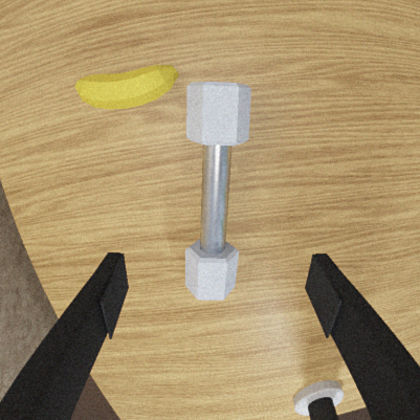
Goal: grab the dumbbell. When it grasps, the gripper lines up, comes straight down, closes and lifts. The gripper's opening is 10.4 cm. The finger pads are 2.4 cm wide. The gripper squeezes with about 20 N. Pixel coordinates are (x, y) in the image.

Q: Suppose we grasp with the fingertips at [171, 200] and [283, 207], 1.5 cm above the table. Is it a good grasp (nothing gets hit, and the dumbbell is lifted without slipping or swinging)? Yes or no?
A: Yes
